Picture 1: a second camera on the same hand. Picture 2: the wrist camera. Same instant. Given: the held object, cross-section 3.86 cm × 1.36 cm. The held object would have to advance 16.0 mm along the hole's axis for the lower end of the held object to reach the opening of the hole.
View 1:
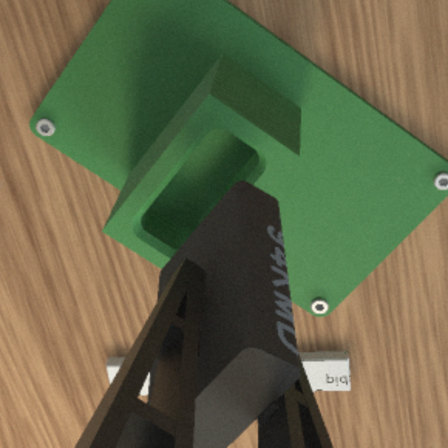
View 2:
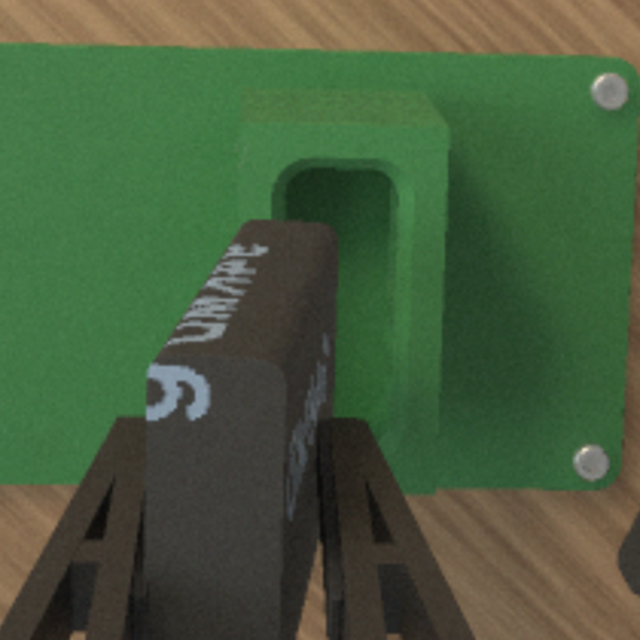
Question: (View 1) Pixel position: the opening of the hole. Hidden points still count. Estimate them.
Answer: (197, 195)
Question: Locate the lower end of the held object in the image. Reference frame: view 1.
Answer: (217, 239)
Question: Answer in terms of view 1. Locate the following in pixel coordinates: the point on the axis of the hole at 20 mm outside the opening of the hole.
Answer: (185, 236)
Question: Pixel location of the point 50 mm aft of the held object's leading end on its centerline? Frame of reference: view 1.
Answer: (218, 404)
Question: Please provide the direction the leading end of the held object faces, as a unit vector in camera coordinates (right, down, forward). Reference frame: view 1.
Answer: [-0.06, -0.46, 0.89]
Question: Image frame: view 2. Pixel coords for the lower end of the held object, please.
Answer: (284, 361)
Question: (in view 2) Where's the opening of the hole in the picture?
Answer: (339, 312)
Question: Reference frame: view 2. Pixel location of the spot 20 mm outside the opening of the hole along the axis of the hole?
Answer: (348, 360)
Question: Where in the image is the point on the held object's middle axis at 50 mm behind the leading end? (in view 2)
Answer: (218, 535)
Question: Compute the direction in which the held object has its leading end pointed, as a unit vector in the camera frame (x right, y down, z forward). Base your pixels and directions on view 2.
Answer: [0.12, -0.09, 0.99]
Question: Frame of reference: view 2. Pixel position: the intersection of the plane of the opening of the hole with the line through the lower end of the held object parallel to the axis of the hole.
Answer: (282, 323)
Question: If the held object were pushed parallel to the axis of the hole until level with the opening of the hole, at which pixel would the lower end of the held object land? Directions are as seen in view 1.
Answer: (224, 206)
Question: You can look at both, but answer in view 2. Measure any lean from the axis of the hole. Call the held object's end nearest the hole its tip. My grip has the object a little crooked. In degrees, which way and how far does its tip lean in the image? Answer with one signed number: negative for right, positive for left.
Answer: -9°
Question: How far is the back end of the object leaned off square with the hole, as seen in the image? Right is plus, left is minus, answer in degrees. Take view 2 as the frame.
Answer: -9°
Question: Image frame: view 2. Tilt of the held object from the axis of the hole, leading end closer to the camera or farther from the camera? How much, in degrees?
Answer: Farther, 1°
